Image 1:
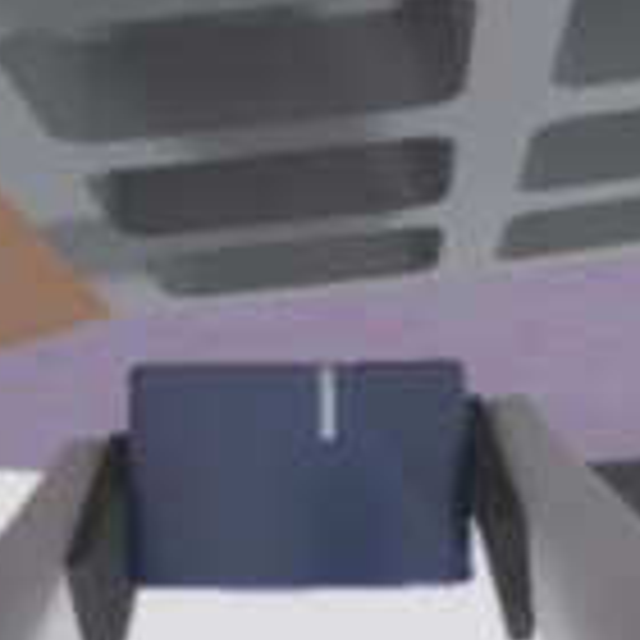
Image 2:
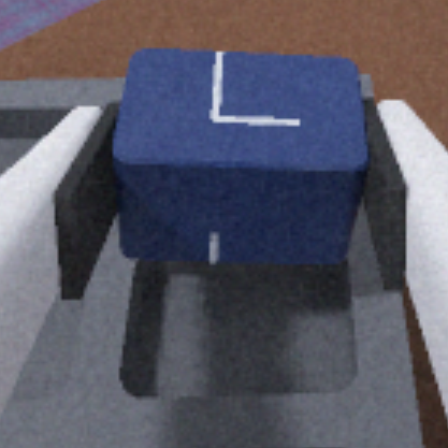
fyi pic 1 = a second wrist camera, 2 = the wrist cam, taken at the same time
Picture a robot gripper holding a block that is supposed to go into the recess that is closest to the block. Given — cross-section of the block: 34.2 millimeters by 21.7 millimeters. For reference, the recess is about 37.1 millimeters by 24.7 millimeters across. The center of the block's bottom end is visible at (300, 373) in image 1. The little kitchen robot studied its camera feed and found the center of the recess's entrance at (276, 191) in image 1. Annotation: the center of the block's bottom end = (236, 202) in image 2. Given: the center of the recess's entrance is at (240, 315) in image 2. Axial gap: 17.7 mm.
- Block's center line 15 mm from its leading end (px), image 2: (241, 140)
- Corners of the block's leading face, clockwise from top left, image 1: (130, 363), (461, 358), (450, 377), (163, 382)
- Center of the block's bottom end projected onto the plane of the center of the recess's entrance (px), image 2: (241, 259)
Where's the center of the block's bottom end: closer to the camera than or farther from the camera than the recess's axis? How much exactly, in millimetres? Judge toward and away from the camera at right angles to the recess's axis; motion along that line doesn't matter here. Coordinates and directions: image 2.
9.8 mm farther
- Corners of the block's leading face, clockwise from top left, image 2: (139, 147), (335, 154), (345, 264), (121, 258)
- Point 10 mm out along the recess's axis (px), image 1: (285, 284)
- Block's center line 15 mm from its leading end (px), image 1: (303, 511)
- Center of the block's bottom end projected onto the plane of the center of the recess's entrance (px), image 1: (284, 217)
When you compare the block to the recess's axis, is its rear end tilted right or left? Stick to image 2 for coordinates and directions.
Right
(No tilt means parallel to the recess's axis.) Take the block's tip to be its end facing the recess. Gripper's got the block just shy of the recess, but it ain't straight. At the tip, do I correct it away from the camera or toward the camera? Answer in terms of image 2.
Away
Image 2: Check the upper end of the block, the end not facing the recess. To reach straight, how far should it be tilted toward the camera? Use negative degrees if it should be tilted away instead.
3°
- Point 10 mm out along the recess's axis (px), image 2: (237, 285)
